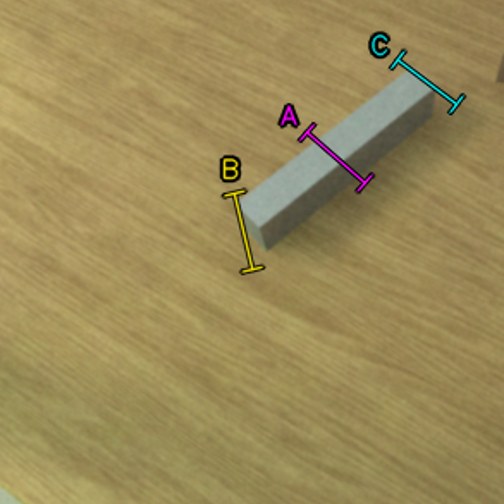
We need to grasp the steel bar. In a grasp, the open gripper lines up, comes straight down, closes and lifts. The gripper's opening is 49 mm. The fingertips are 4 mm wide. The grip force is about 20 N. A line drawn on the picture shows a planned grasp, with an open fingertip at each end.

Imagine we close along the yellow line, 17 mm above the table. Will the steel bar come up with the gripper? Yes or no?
No
